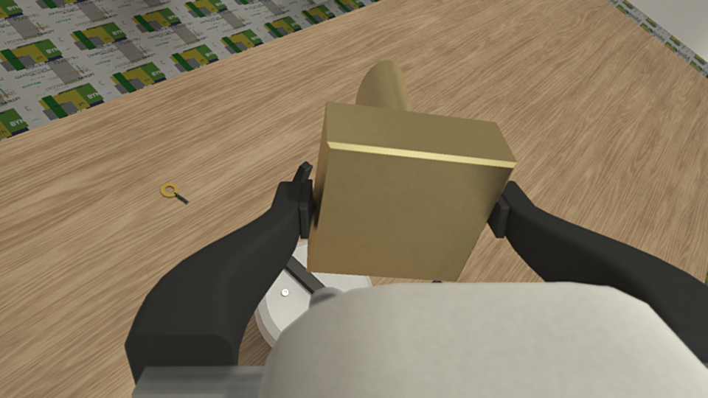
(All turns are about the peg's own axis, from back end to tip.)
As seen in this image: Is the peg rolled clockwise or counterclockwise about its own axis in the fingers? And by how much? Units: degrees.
9 degrees clockwise
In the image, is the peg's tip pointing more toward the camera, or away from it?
Away
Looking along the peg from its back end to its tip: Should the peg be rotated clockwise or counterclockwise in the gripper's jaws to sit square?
Counterclockwise
